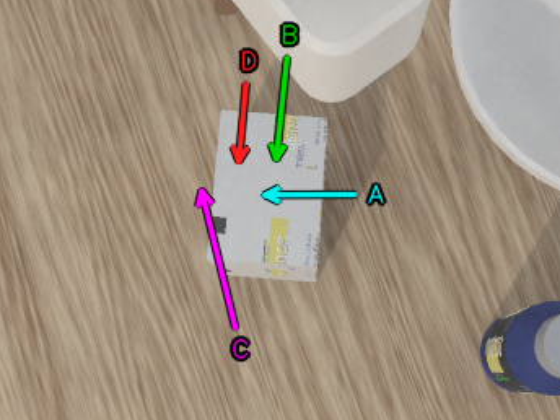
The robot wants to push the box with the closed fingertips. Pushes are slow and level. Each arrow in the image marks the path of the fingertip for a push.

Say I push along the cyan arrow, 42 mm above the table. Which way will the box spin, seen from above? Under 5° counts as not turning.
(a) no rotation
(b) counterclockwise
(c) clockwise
a

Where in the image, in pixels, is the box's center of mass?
(271, 201)

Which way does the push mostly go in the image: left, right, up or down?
left
